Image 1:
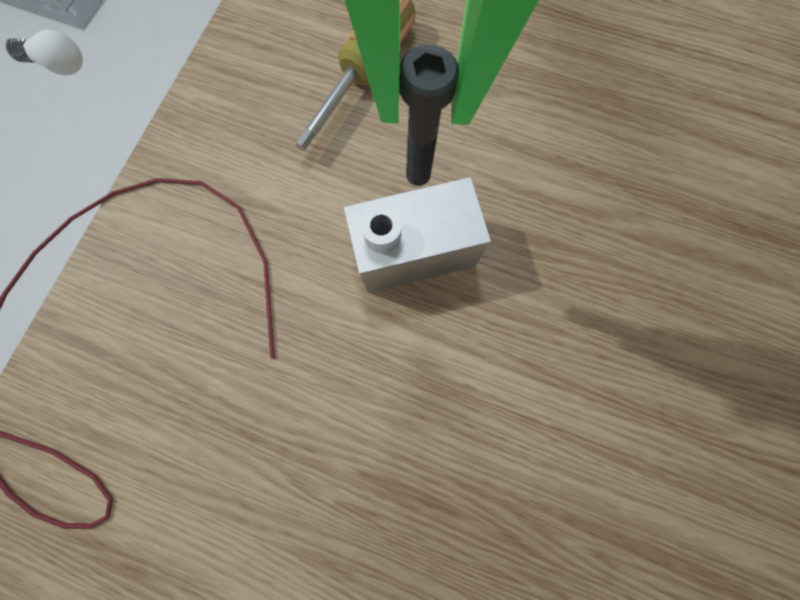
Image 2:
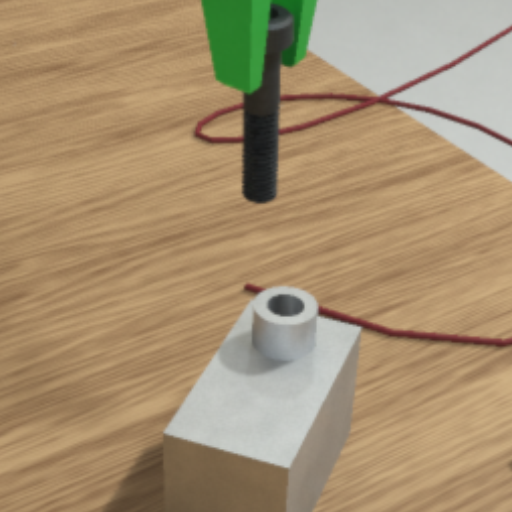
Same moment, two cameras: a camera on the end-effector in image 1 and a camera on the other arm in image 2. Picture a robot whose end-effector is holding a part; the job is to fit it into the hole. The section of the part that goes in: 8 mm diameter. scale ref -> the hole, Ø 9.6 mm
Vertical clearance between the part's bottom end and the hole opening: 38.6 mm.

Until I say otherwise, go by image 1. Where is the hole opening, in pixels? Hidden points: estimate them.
(381, 225)
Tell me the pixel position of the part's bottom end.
(418, 175)
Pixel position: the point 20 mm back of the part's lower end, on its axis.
(422, 135)
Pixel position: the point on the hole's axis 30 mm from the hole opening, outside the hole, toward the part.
(375, 188)
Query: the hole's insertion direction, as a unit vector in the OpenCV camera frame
[0.02, 0.21, 0.98]
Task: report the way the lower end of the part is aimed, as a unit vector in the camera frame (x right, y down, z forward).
[-0.01, 0.21, 0.98]
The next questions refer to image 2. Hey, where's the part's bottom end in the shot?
(259, 194)
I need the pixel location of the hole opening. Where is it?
(285, 305)
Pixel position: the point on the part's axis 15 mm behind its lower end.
(260, 135)
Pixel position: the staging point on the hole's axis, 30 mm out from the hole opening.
(292, 202)
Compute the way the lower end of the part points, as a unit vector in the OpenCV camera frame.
[-0.05, 0.76, 0.64]
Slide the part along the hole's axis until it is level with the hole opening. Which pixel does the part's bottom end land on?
(253, 331)
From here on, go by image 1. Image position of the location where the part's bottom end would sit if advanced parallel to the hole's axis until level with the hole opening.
(415, 225)
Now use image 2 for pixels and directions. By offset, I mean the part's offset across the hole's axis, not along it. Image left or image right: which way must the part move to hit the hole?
Image right
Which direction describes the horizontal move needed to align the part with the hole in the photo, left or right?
Right
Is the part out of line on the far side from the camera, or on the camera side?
On the camera side, 11.7 mm.
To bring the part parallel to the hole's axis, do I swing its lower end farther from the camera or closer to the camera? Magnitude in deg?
1° closer
